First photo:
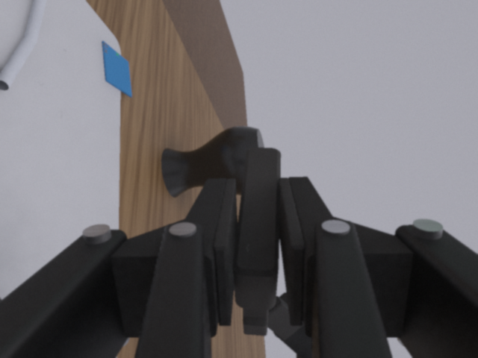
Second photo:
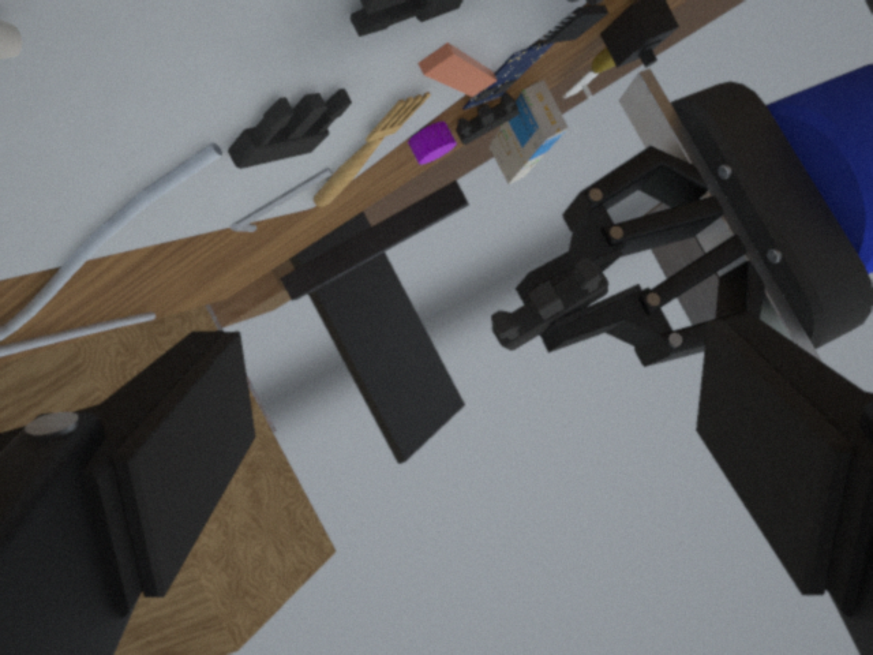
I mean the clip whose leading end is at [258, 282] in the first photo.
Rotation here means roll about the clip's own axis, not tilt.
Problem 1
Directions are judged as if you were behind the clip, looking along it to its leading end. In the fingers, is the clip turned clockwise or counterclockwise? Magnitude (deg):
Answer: clockwise, 4 deg
